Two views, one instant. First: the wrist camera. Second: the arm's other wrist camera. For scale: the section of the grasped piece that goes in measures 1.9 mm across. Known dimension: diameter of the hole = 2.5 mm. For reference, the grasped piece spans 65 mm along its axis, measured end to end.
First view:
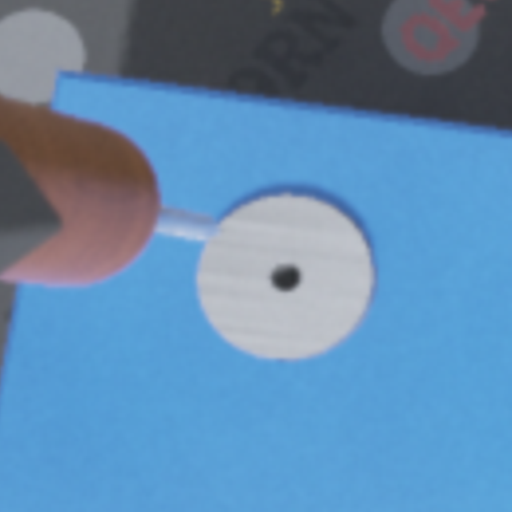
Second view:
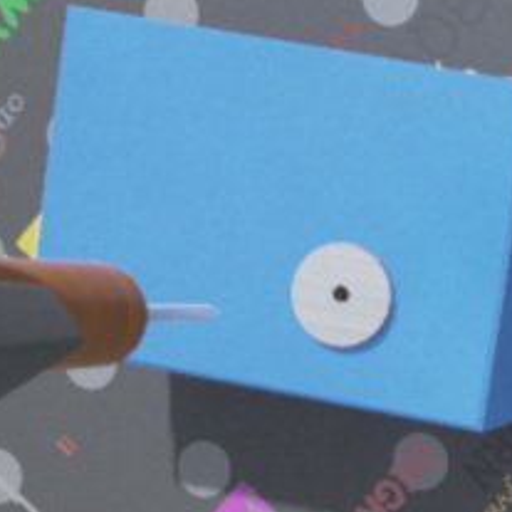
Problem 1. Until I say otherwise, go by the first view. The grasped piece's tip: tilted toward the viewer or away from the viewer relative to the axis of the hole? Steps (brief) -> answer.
If it were straight, the grasped piece would be seen about 19° from end-on
It's seen about 22° from end-on
Its back end leans 22 - 19 = 3° away from the viewer, so its tip points toward the viewer
=> Toward
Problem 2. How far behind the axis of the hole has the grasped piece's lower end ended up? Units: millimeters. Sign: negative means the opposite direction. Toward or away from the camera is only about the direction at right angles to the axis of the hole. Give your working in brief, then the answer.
The first view: tip at [219, 230], hole at [285, 277]
The second view: tip at [219, 311], hole at [340, 294]
Let g be the gap along the axis, d the offset away from the first view's camera, and s the offset downward in the first view
s ≈ -2.4 mm
In the first view it looks 5.1 mm out along the axis: 0.3 g + 0.95 d + 0.02 s = 5.1
In the second view it looks 13.4 mm out along the axis: 0.46 g - 0.84 d - 0.27 s = 13.4
Solving: g = 23.9 mm, d = -2.1 mm
=> -2.1
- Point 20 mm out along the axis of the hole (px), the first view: [199, 258]
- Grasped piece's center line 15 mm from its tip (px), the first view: [125, 212]
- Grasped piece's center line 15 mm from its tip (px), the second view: [141, 313]
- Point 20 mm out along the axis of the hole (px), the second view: [257, 296]
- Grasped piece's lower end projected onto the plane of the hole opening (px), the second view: [322, 307]
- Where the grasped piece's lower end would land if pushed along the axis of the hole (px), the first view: [318, 255]
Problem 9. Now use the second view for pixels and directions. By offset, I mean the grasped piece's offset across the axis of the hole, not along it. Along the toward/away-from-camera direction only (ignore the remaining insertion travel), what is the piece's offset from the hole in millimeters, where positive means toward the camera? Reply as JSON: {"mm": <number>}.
{"mm": -2.7}
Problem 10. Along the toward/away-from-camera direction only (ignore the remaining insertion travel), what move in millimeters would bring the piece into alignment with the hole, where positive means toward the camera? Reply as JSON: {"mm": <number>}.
{"mm": 2.7}
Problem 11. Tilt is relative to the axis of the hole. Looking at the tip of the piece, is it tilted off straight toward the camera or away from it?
Away
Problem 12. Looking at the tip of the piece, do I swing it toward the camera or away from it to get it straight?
Toward
